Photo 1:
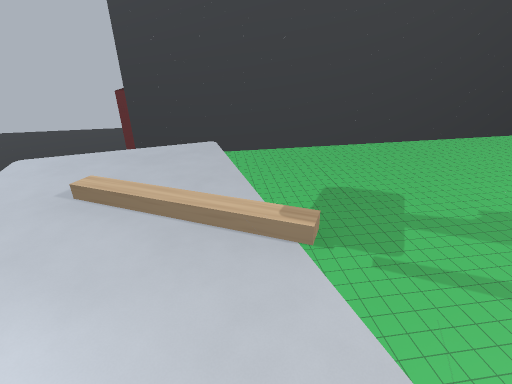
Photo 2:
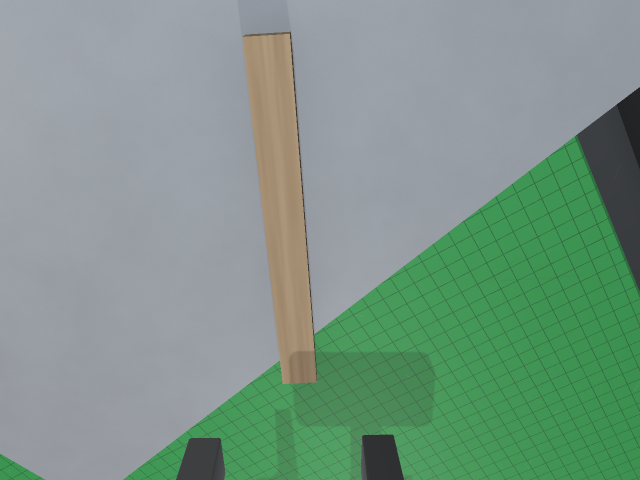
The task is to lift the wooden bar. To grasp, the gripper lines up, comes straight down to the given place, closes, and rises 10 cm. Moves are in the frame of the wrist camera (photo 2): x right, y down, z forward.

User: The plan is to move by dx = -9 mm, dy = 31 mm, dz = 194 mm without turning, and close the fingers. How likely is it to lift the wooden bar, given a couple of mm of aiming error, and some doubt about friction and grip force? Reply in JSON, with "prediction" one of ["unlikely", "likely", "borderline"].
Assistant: {"prediction": "likely"}

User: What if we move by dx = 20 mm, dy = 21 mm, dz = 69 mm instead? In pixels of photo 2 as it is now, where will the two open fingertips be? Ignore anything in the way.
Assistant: (300, 436) and (394, 434)

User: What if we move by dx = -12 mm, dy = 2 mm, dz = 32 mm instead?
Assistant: (205, 422) and (318, 420)

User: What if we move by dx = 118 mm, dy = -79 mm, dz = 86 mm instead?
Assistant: (516, 204) and (603, 203)

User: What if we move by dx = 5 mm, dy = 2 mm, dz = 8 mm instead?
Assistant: (244, 451) and (375, 448)
